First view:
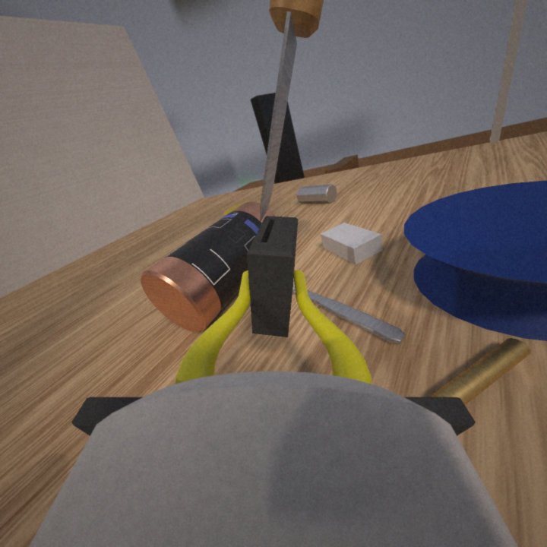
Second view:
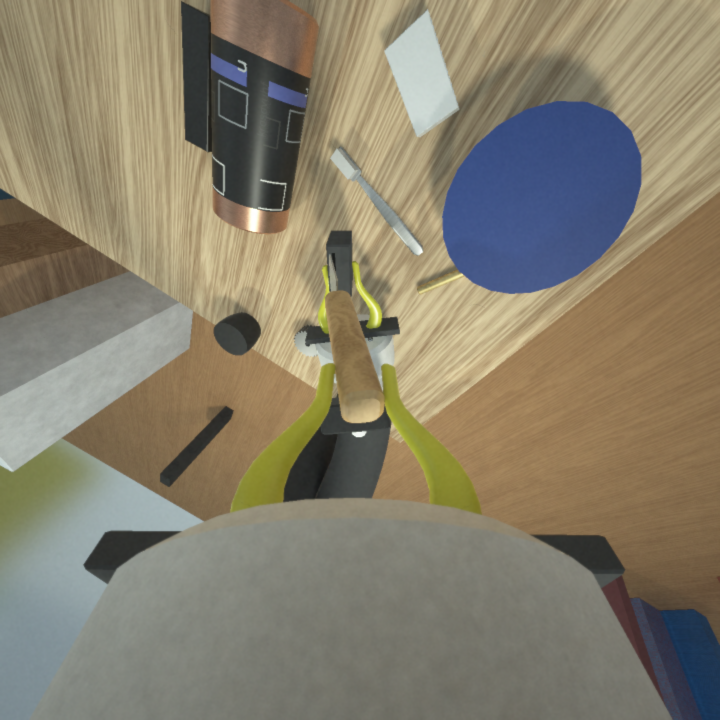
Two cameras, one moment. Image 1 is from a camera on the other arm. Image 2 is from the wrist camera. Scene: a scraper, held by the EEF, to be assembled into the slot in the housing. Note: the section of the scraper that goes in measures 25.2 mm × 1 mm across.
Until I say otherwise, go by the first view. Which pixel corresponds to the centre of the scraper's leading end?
(264, 214)
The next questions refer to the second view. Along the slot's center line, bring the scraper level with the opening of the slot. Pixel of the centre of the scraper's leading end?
(330, 265)
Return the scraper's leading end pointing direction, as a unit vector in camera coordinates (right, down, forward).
[-0.16, -0.58, 0.80]
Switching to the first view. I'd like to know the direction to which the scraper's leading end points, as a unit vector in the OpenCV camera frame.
[-0.17, 0.80, 0.57]
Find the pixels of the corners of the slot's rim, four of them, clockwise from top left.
(270, 218), (275, 219), (266, 242), (260, 242)
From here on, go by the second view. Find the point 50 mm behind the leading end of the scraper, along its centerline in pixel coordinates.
(336, 295)
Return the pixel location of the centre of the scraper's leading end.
(329, 268)
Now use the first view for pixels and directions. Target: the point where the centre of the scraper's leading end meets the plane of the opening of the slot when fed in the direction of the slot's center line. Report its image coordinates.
(264, 225)
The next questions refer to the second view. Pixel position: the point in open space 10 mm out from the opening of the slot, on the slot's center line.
(333, 275)
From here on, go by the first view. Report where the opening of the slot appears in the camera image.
(268, 229)
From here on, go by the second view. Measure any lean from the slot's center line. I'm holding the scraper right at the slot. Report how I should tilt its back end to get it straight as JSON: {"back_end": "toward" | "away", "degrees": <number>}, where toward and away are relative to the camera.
{"back_end": "away", "degrees": 3}
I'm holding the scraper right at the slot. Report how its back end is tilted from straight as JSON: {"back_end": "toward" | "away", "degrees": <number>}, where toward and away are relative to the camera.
{"back_end": "toward", "degrees": 3}
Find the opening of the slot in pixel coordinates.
(334, 271)
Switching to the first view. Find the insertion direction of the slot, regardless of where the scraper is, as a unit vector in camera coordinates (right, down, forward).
[-0.01, 0.83, 0.56]
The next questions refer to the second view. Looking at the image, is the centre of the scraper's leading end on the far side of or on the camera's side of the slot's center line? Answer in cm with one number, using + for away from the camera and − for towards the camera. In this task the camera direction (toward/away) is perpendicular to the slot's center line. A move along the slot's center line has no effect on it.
-0.30
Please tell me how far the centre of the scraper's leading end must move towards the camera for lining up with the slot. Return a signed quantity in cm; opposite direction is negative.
-0.30
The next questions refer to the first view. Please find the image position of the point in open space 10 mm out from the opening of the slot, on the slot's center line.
(268, 207)
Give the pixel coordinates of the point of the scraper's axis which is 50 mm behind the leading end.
(286, 68)
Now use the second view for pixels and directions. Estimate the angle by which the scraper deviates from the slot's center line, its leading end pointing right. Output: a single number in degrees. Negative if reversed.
-9
